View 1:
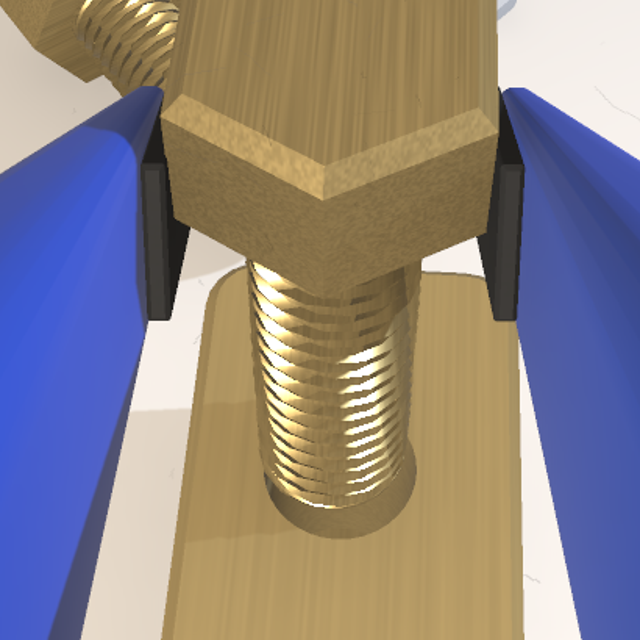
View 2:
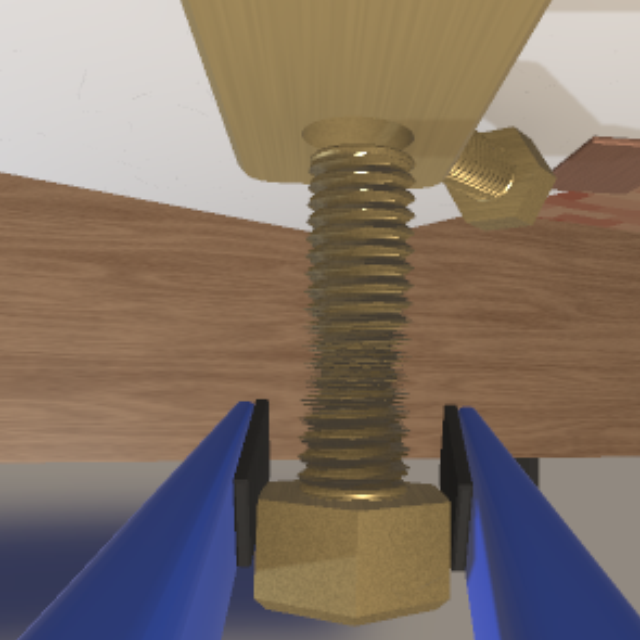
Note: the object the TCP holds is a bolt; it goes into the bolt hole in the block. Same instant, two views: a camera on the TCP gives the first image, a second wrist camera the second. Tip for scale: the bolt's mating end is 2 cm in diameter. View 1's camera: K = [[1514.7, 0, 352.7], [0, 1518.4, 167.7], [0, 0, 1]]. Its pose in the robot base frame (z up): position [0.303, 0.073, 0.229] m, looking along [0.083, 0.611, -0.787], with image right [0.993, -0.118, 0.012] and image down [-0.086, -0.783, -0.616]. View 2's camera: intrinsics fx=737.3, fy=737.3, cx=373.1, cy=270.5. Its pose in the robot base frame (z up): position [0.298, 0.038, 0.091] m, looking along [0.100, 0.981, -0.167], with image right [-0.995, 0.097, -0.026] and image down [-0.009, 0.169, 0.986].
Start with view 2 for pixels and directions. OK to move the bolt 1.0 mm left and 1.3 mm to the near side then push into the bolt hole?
No. Tilt the bolt's tail end 2 degrees to the near side, pivoting on its tip. Then make that move, and guide it straight in.
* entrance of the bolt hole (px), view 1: (340, 467)
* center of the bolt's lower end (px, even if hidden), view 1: (333, 446)
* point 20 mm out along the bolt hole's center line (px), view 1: (341, 392)
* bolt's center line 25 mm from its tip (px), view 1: (333, 341)
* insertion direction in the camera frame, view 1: [-0.01, 0.62, 0.79]
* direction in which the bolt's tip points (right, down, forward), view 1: [-0.01, 0.64, 0.77]
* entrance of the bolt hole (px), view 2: (358, 137)
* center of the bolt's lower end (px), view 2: (362, 158)
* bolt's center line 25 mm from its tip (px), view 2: (358, 294)
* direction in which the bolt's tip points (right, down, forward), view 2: [0.03, -0.99, 0.13]
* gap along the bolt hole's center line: 3.6 mm
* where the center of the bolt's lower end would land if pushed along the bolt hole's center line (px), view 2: (363, 139)
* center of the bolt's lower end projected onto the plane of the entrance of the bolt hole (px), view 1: (333, 458)
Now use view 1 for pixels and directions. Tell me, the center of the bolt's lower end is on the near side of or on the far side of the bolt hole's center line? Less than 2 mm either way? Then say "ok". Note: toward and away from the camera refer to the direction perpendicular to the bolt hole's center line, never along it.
ok
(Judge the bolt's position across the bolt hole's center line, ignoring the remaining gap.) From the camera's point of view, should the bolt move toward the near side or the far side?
Toward the near side.
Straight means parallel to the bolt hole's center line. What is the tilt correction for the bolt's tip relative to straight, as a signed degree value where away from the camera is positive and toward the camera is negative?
+2°
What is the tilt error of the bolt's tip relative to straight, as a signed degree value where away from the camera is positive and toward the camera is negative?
-2°
